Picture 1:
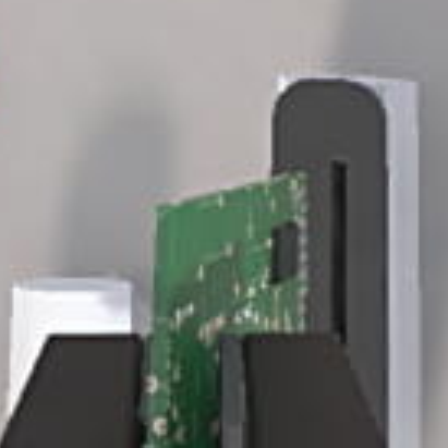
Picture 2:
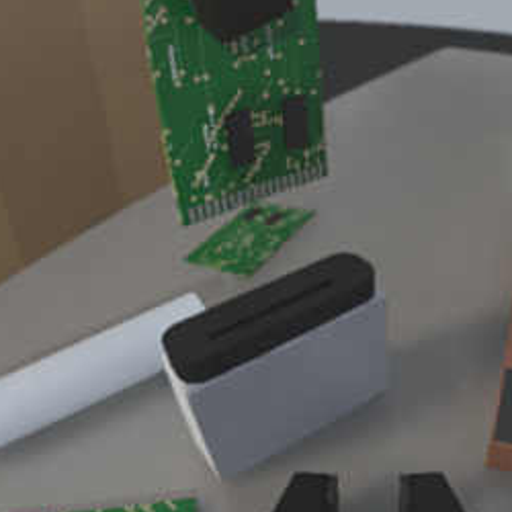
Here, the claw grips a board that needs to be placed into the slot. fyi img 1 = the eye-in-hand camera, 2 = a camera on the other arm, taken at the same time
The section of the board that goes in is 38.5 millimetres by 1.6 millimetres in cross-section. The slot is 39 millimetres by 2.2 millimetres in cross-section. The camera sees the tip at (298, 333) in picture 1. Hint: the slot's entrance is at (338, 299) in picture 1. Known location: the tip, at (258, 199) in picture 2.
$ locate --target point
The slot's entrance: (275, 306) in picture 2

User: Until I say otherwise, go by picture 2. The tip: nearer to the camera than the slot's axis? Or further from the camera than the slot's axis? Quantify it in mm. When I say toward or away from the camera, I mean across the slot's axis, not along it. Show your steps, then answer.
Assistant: Tip at (258, 199), slot at (275, 306)
Gap along the axis ≈ 32.0 mm
Pushed straight in, it lands at (275, 306)
Its miss has a component of 0.1 px further from the camera
Scale that way ≈ 2.32 px/mm
Offset = 0.1 / 2.32 = 0.0 mm
=> 0.0 mm

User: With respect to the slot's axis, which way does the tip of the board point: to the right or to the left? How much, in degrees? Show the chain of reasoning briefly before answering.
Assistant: Tip at (258, 199)
30 mm back along its center line: (242, 73)
If it were straight, that would be at (241, 73)
The difference has a component of 0.3 px to the right
At about 4.7 px/mm, that's 0.3 / 4.7 = 0.1 mm
Its back end leans asin(0.1 / 30) = 0° that way
=> 0 degrees
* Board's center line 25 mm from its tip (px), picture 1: (256, 368)
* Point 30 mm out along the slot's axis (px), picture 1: (302, 330)
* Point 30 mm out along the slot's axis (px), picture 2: (259, 206)
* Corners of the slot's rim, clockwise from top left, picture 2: (208, 334), (333, 277), (337, 280), (212, 338)
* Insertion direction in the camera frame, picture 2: [0.03, 0.86, 0.50]
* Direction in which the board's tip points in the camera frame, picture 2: [0.03, 0.86, 0.50]
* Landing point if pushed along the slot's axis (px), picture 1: (338, 299)
